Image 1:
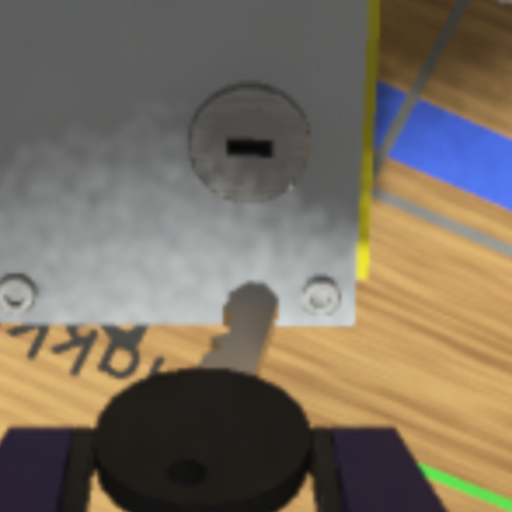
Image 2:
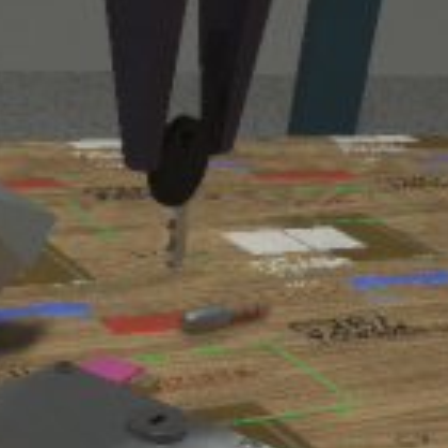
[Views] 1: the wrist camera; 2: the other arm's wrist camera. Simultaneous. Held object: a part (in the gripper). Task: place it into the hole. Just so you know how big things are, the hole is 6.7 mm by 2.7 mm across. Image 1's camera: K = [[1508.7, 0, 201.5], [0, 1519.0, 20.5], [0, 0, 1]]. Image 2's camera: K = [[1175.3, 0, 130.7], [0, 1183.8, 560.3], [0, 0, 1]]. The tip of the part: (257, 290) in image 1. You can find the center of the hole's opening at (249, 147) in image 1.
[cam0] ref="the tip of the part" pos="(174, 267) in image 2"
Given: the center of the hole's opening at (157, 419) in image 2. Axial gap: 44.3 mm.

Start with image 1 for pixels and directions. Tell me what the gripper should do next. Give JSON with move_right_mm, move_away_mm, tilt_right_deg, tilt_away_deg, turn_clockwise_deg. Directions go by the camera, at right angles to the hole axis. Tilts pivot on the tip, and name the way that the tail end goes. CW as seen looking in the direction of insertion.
{"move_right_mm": 0.4, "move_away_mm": 0.4, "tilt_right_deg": 13, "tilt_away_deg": -3, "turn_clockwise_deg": 0}
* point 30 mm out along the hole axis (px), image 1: (256, 239)
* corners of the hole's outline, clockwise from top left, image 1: (226, 139), (273, 139), (272, 156), (226, 156)
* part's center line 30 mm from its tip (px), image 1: (200, 450)
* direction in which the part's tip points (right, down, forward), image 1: [0.22, -0.37, 0.90]
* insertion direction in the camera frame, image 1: [0.00, -0.31, 0.95]
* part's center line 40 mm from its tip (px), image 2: (182, 118)
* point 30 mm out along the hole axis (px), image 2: (170, 318)
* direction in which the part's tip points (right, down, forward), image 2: [-0.02, 0.71, 0.70]
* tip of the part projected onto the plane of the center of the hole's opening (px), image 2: (155, 419)
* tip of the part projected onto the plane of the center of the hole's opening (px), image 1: (246, 145)
